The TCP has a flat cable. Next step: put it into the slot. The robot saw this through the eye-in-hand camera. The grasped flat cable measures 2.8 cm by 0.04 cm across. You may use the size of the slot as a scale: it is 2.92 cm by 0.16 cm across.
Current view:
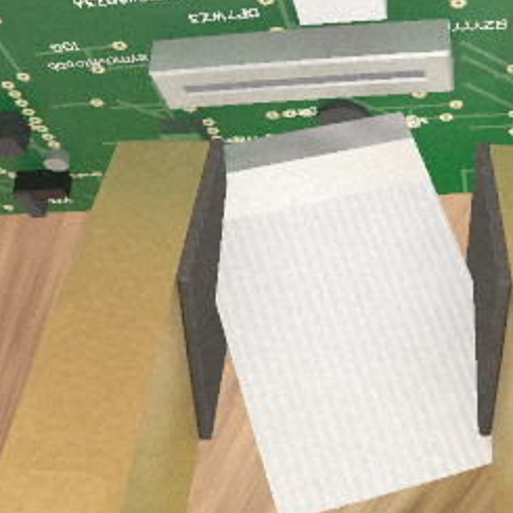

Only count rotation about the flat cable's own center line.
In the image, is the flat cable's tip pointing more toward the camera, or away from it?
Away

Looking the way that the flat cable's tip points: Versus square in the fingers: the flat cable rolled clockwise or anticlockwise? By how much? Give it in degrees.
Clockwise, 8 degrees
